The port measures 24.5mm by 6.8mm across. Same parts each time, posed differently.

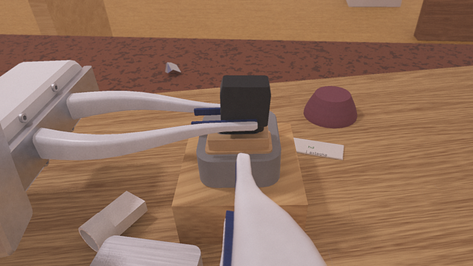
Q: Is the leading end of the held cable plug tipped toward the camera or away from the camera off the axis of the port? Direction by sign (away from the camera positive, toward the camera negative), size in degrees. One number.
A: 11

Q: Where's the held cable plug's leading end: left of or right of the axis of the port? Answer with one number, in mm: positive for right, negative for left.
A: 3

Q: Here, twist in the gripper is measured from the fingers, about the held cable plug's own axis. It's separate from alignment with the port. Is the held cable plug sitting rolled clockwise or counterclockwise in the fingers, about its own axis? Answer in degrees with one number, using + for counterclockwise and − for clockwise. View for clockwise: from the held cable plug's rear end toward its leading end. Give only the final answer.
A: 0

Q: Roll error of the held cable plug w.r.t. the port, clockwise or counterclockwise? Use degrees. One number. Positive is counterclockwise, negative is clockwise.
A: 1

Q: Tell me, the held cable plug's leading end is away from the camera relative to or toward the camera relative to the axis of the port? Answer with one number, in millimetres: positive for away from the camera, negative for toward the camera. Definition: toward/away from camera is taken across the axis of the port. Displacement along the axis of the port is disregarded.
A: 0
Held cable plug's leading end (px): (243, 128)
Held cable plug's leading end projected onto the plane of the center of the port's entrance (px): (243, 130)

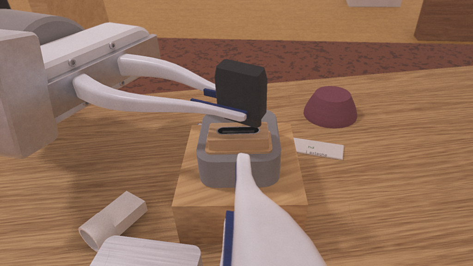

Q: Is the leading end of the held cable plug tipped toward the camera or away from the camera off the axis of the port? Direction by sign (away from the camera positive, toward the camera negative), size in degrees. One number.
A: 6

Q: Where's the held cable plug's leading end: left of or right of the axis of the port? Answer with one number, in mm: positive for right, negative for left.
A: 2

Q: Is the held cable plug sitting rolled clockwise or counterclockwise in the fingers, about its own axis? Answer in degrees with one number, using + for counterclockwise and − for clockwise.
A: 0

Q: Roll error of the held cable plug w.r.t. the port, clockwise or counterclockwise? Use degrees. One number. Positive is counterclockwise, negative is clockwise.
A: -27

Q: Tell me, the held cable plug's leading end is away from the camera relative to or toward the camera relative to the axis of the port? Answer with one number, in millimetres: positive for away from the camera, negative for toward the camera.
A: -1
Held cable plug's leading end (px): (242, 120)
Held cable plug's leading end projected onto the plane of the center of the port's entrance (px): (242, 131)

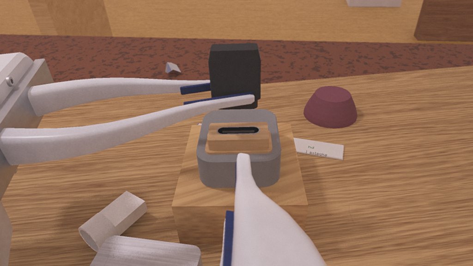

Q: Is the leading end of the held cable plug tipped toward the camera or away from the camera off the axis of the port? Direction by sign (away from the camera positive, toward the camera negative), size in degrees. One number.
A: 0

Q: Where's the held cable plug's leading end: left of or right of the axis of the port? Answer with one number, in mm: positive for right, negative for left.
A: 0

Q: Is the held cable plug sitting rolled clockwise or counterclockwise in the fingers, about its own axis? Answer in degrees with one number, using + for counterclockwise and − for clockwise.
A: -15

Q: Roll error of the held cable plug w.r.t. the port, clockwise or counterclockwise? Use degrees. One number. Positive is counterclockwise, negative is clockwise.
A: 0

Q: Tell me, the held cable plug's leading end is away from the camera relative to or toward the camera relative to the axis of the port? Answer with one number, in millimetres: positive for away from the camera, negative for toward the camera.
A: 0
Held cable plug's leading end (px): (236, 106)
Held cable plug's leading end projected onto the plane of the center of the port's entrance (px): (237, 130)

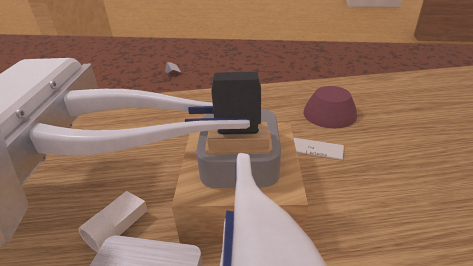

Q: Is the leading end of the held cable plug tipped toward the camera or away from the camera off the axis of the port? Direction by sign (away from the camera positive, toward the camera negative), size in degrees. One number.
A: 0

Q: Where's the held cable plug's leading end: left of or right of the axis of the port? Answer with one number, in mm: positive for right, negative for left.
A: 0

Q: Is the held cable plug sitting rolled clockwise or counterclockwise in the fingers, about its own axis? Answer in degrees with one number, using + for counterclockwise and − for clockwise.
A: 0

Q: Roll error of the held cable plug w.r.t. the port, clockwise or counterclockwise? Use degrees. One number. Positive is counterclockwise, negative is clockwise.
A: 0

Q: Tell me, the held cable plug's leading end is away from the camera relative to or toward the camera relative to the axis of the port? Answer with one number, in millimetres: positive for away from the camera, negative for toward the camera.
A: 0
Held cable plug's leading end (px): (238, 129)
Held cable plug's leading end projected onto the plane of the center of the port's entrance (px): (238, 130)

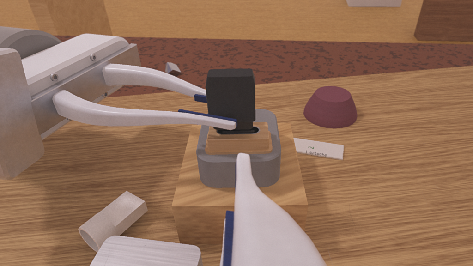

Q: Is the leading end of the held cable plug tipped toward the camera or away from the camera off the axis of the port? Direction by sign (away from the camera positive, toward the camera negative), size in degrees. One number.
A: 0

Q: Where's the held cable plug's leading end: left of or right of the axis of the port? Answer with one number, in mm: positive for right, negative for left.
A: -3

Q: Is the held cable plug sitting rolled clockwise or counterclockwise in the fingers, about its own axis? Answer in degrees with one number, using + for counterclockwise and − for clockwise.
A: 19

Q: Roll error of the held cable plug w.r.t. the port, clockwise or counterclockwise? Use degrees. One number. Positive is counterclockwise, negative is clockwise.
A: -1

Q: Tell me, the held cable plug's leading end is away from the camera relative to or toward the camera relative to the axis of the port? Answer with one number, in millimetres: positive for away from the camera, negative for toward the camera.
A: 1
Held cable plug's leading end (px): (233, 127)
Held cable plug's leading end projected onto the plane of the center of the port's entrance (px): (233, 130)

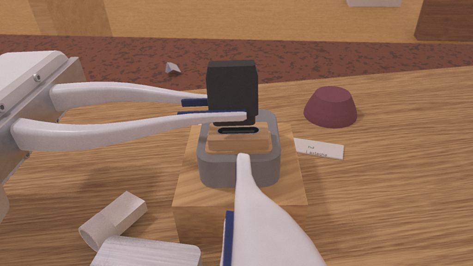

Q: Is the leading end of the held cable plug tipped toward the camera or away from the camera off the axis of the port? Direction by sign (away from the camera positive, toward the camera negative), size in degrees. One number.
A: -5

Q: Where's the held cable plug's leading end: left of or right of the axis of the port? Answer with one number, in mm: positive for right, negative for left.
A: -2

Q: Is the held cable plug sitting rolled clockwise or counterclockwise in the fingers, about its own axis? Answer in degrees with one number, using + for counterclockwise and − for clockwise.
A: 0

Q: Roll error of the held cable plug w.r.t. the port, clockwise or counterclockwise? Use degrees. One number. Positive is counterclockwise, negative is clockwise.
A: 1

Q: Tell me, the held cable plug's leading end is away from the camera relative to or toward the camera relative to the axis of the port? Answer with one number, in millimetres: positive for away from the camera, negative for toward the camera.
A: -7
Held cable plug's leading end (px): (234, 123)
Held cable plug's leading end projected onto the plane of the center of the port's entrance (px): (234, 137)

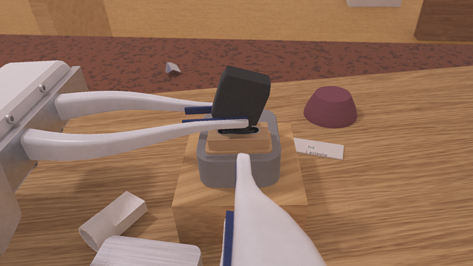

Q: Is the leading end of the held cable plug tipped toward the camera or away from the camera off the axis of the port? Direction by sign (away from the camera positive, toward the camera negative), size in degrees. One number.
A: 7

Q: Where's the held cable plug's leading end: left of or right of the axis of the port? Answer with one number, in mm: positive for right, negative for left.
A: -4

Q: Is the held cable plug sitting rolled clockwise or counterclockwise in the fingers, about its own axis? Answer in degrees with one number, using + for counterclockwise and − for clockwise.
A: 1

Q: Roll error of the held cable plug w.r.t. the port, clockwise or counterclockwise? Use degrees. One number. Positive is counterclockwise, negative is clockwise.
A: 3

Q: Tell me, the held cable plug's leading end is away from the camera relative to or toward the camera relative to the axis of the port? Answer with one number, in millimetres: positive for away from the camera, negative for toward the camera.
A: 0
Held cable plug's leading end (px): (230, 124)
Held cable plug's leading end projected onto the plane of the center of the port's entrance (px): (231, 131)

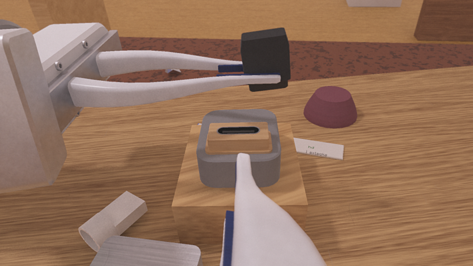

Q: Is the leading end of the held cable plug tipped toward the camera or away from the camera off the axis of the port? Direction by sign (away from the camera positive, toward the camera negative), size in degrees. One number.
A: 7

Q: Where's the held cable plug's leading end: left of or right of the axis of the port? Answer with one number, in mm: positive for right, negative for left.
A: 19

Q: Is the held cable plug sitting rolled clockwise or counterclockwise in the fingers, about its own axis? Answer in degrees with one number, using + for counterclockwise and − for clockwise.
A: 0

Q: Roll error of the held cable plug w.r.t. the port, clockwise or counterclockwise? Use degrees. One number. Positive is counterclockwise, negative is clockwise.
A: 0

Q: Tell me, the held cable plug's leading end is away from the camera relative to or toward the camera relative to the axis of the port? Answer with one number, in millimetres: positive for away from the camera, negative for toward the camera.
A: 20
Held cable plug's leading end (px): (268, 87)
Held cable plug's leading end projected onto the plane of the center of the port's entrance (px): (268, 112)
